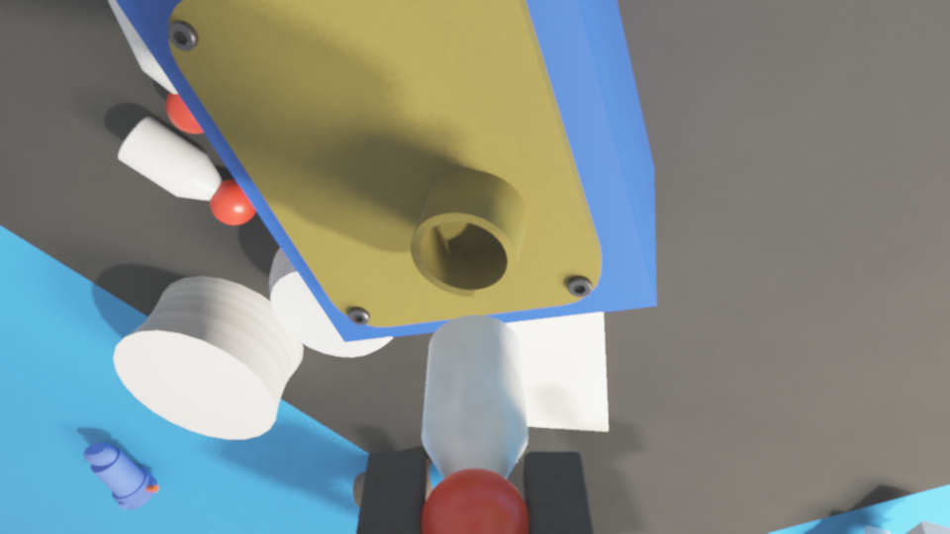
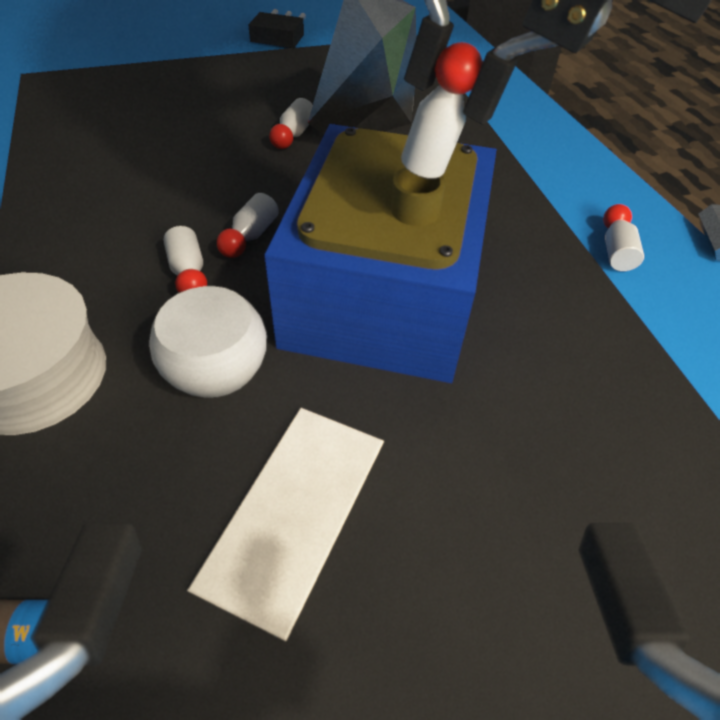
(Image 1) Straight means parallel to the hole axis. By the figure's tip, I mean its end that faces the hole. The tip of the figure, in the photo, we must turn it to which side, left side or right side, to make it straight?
right
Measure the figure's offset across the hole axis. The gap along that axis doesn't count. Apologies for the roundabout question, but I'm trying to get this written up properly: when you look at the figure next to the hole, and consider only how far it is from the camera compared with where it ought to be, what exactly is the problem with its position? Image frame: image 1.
It's too far from the camera
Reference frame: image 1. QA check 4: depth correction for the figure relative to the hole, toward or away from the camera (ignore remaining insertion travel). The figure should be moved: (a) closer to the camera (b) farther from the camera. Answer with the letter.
a
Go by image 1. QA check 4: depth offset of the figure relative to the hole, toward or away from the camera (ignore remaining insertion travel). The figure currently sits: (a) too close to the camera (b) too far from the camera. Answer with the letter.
b
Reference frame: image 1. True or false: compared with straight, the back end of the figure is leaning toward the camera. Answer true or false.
true
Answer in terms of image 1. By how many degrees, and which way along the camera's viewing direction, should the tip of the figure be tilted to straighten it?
8° toward the camera
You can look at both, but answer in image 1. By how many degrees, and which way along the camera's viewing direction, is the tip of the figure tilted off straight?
8° away from the camera
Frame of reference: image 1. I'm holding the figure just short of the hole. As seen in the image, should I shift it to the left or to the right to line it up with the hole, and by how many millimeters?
To the left, 7 mm
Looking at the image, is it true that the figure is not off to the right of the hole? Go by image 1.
No
